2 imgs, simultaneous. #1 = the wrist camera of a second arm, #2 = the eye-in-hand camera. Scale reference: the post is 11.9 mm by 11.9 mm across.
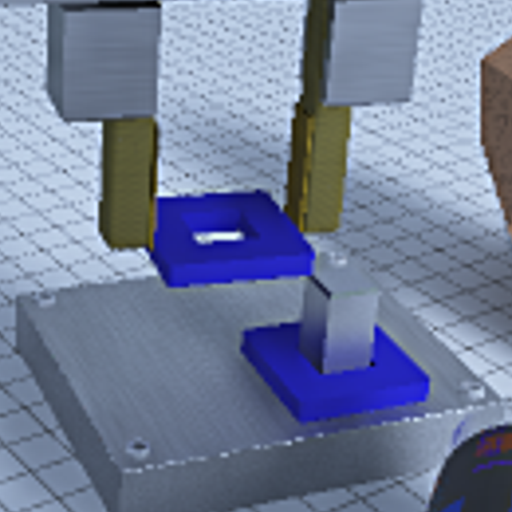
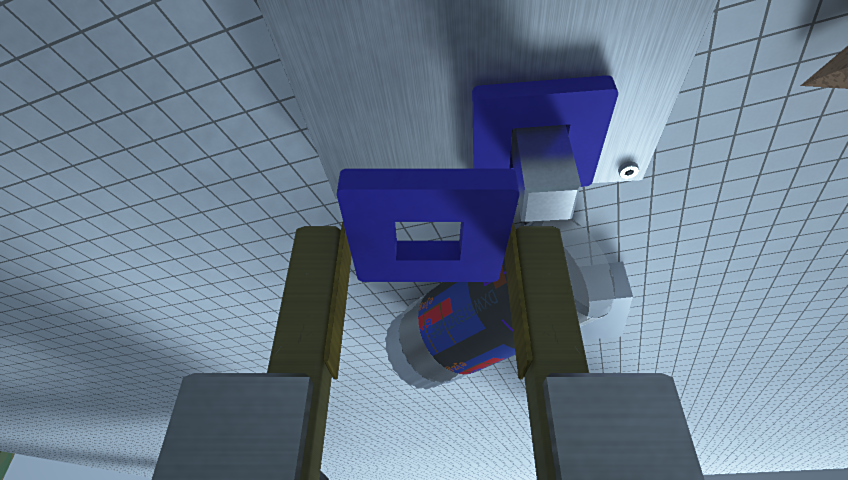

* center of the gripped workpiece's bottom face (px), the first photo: (218, 247)
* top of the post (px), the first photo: (342, 280)
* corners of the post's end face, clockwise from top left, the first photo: (310, 272), (352, 266), (374, 287), (332, 294)
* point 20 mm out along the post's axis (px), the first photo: (351, 197)
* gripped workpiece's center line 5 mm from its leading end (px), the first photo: (219, 226)
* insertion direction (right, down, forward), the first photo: [-0.05, 0.92, 0.40]
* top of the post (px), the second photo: (550, 206)
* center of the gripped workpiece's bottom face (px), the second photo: (428, 221)
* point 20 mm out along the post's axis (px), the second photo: (565, 283)
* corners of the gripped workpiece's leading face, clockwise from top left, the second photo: (338, 167), (517, 167), (496, 262), (360, 262)
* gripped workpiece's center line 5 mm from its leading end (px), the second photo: (428, 241)
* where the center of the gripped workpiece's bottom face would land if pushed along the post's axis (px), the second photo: (428, 192)
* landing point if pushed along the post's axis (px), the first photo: (215, 280)
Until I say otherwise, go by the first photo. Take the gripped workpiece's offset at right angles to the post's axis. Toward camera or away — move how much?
6.0 mm away from the camera.
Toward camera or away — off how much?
6.0 mm toward the camera.
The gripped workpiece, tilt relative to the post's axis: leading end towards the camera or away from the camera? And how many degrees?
0.0 degrees
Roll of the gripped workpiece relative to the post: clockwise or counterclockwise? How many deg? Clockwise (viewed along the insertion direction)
5.4 degrees clockwise
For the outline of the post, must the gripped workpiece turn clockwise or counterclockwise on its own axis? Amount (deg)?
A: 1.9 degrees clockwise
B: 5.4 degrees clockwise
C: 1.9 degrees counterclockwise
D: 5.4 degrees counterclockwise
D
